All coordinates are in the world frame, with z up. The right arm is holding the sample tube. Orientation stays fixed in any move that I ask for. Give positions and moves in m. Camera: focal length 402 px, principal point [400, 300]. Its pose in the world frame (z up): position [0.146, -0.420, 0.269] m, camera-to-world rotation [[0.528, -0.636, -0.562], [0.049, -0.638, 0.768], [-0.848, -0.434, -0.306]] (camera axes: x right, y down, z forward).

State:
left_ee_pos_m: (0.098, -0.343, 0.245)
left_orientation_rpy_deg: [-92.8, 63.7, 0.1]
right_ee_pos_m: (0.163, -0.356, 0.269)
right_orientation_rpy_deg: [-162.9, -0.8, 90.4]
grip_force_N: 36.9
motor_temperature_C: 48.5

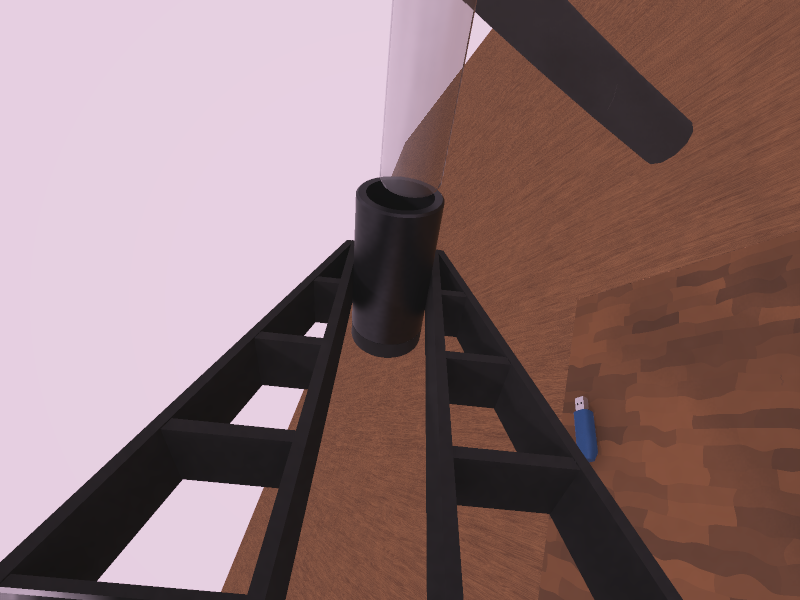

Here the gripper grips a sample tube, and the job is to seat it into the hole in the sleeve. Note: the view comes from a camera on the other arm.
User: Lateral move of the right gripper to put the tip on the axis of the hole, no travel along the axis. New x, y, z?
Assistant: (0.162, -0.356, 0.270)
